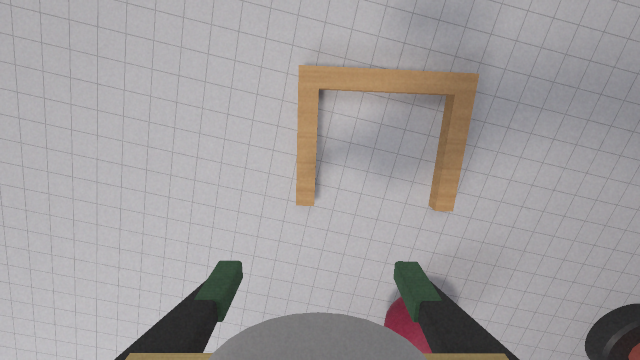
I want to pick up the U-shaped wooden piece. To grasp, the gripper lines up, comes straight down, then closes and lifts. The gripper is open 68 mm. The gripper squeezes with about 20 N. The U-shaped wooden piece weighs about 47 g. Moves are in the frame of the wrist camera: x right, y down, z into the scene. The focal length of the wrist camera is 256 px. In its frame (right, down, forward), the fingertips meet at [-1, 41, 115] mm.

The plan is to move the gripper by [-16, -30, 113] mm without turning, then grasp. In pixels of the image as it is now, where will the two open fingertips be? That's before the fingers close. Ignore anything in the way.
[263, 192] and [339, 192]

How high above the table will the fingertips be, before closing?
9 mm

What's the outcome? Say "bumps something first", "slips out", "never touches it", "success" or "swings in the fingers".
success
